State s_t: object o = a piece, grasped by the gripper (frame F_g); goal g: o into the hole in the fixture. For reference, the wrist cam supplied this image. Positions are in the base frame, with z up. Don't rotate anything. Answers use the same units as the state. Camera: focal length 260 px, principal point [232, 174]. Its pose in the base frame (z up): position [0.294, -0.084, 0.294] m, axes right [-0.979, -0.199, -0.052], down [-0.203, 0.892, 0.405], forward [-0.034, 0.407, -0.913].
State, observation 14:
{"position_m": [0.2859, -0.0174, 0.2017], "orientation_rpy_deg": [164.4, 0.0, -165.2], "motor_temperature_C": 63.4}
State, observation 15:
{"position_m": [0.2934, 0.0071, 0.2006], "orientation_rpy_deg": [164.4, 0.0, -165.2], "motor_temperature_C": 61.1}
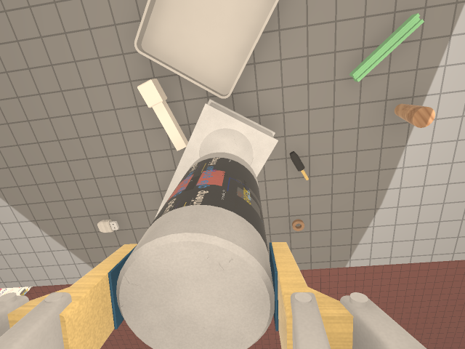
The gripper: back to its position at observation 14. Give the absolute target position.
[0.2859, -0.0174, 0.2017]
